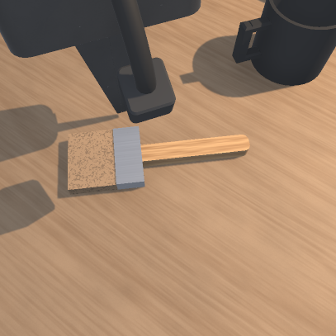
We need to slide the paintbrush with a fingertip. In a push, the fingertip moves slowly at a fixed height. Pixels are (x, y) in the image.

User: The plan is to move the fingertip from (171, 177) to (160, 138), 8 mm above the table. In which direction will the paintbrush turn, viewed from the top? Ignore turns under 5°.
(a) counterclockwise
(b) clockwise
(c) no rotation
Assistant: a
